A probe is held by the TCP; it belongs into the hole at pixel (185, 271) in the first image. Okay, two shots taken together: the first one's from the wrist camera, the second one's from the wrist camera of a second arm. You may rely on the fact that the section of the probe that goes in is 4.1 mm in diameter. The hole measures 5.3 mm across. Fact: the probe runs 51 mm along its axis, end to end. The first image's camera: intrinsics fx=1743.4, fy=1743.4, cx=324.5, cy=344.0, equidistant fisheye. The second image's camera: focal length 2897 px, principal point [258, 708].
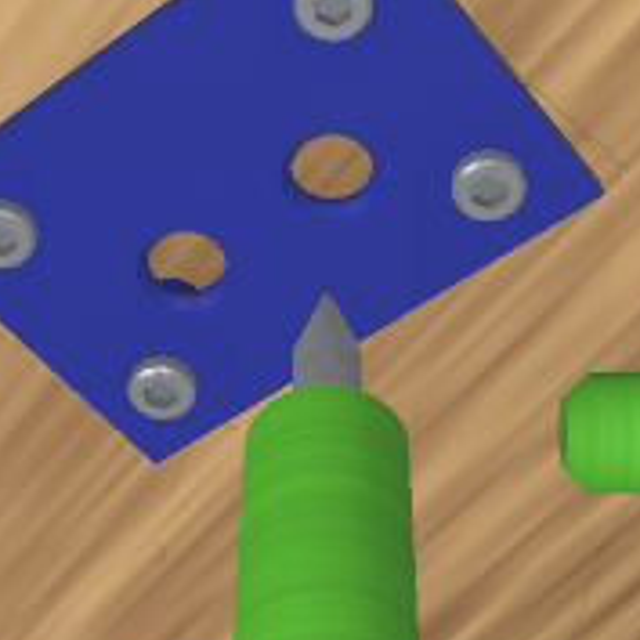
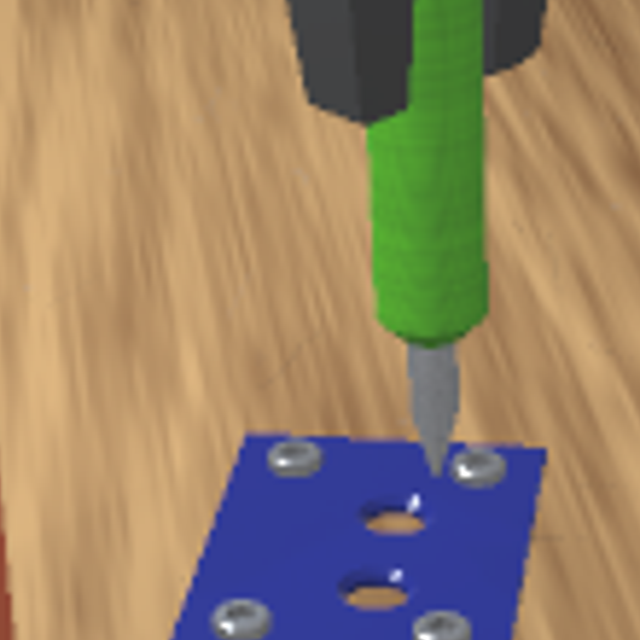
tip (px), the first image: [327, 298]
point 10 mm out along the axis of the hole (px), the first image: [175, 364]
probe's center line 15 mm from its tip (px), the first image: [326, 449]
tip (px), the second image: [436, 474]
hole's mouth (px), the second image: [376, 587]
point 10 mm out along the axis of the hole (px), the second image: [374, 482]
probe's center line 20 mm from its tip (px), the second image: [429, 256]
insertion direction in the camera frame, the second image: [0.04, 0.83, 0.56]
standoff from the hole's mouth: 6.0 mm
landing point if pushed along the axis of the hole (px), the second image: [436, 536]
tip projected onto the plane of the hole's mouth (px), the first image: [327, 244]
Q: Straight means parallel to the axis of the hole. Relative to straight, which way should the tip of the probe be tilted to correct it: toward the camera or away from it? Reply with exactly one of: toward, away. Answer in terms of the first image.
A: toward
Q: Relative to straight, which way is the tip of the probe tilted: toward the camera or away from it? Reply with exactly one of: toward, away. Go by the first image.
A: away
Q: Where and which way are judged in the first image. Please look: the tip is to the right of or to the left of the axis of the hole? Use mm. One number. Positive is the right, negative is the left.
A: 9.3
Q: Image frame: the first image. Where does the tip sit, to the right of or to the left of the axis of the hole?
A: right
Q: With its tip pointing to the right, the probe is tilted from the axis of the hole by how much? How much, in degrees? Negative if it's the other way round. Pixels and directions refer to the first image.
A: 0
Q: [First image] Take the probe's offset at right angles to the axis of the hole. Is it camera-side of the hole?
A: Yes.
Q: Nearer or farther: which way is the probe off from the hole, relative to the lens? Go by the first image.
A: Nearer
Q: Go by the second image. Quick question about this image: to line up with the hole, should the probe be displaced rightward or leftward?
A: It should be displaced leftward.
